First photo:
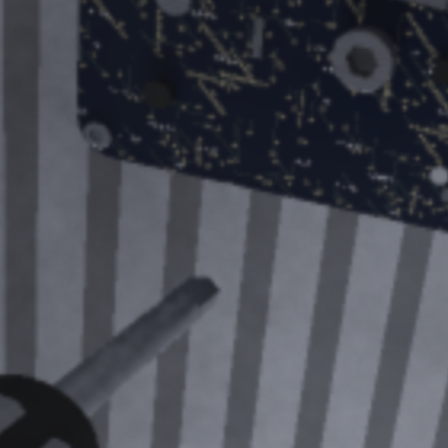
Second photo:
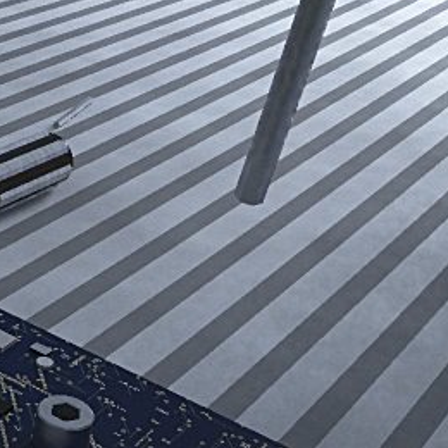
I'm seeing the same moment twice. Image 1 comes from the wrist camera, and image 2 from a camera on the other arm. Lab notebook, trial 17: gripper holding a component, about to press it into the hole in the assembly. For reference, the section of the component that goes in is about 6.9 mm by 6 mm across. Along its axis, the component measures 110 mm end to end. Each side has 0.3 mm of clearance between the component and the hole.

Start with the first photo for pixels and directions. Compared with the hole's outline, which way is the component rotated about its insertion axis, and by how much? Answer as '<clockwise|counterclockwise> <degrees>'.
counterclockwise 15.3

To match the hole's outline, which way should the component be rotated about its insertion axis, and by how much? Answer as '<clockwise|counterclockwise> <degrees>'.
clockwise 15.3

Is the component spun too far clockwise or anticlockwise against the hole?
anticlockwise

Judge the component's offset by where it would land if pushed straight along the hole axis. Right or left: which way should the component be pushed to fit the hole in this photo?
It should be pushed to the right.

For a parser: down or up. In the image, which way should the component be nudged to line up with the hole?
up

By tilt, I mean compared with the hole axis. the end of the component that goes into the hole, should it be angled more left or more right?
left

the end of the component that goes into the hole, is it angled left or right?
right
